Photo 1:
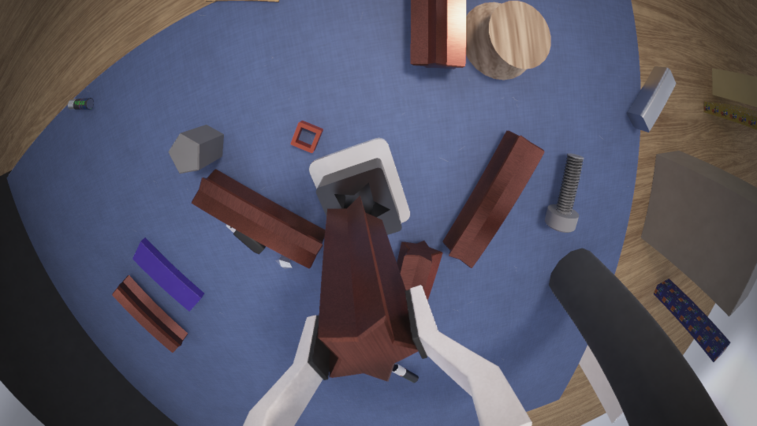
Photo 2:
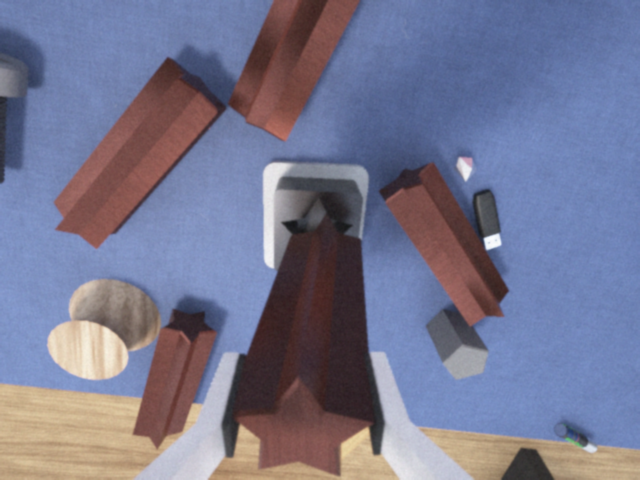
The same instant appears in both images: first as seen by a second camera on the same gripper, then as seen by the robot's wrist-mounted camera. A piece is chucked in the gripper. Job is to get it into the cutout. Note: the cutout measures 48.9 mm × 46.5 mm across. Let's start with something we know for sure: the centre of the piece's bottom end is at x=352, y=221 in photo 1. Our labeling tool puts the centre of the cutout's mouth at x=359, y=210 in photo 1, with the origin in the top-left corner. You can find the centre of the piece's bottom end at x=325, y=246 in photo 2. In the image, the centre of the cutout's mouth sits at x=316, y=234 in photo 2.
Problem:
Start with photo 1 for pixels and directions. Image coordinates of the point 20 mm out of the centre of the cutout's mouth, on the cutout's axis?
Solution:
x=359, y=220
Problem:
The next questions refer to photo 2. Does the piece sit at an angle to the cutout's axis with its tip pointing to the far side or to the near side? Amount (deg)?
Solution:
0.6 deg to the far side
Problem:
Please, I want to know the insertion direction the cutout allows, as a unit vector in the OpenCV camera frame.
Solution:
[-0.03, -0.42, 0.91]
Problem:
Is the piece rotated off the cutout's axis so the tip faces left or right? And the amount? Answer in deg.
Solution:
6.0 deg right
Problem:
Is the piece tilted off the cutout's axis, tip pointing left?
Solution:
No
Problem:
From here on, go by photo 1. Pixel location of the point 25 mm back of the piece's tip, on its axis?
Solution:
x=354, y=236
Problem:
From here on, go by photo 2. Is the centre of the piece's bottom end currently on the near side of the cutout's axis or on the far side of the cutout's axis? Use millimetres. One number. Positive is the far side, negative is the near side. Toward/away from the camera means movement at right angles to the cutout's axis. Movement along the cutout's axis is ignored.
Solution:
+0.5
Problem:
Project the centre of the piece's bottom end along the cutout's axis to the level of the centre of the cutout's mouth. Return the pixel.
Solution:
x=324, y=234
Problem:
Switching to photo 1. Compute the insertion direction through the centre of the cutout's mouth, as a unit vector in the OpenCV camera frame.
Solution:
[-0.03, -0.42, 0.91]
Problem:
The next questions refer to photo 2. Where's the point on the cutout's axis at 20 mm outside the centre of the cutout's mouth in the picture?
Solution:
x=317, y=247
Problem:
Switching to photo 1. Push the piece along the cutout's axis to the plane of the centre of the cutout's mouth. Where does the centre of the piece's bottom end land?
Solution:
x=354, y=212
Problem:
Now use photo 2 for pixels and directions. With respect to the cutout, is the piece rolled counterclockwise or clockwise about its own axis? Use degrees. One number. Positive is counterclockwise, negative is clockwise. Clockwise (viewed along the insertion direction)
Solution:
+2.0
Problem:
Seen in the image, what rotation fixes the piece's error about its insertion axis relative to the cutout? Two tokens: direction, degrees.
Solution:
clockwise 2.0
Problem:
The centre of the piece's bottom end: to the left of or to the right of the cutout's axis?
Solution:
Right
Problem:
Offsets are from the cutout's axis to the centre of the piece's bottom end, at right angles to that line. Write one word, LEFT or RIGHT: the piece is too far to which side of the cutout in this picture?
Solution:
RIGHT
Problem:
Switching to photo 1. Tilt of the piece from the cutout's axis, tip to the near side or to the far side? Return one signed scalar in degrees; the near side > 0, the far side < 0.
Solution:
-2.7
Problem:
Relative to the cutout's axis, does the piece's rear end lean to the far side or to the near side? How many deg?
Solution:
2.7 deg to the near side
